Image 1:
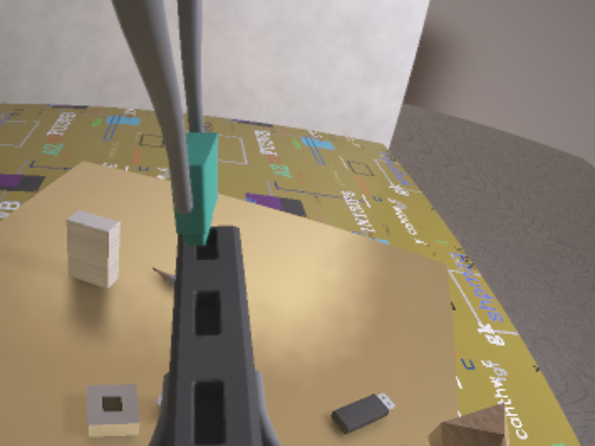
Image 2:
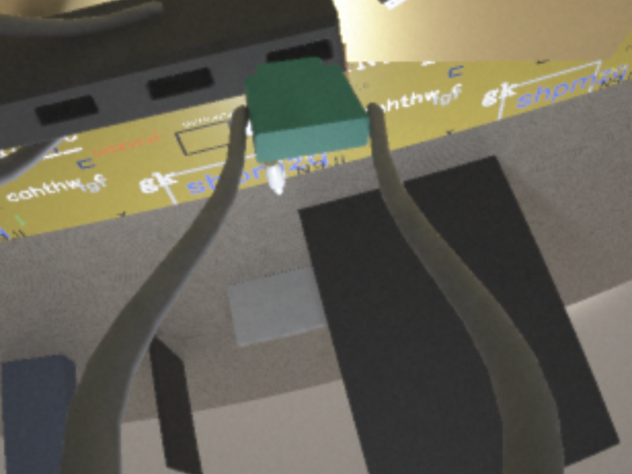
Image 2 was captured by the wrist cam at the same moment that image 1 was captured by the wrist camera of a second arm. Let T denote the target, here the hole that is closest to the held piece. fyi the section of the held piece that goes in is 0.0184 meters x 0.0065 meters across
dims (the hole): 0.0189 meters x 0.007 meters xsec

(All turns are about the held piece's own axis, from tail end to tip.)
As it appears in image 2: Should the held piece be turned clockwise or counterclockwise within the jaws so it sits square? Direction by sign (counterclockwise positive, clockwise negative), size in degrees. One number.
2.4
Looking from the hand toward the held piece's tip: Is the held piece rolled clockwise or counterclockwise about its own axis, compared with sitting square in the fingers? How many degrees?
2.4° clockwise
